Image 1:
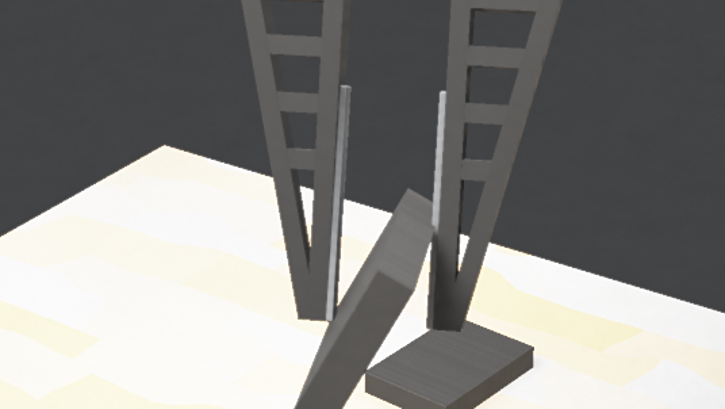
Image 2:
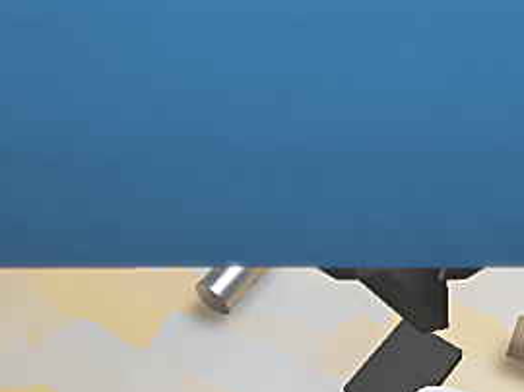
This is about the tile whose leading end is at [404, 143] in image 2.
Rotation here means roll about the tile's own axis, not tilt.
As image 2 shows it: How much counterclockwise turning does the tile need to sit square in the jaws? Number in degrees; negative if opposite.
-28
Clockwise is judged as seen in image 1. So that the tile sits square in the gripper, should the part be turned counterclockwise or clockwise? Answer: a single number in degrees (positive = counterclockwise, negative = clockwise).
28
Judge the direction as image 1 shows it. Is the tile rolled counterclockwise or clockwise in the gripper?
clockwise
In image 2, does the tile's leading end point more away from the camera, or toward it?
away
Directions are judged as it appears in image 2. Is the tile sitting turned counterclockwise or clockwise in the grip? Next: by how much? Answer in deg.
counterclockwise, 28°
